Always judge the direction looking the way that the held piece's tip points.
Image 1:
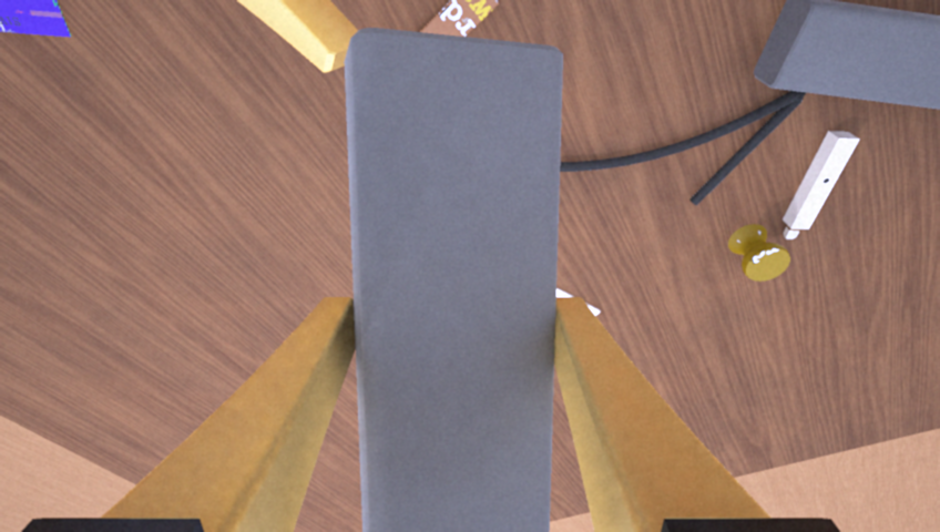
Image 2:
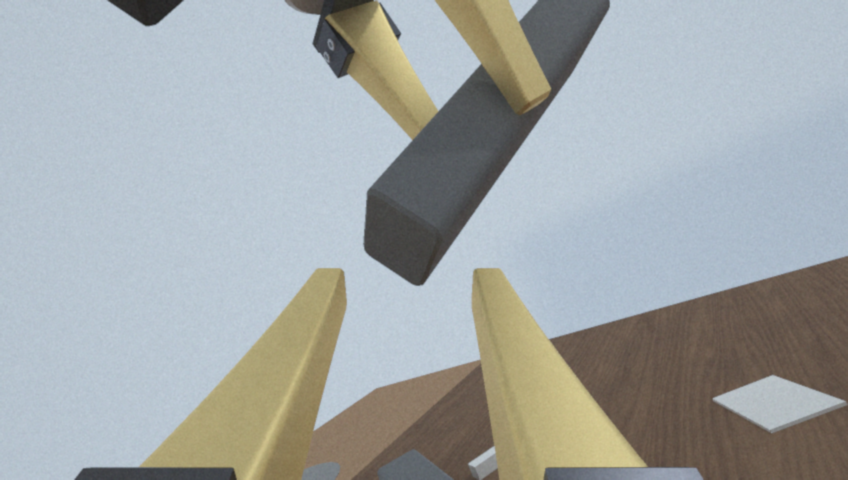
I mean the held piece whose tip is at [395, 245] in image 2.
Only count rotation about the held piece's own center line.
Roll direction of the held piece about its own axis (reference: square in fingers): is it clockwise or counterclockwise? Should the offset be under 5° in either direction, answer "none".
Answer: Clockwise
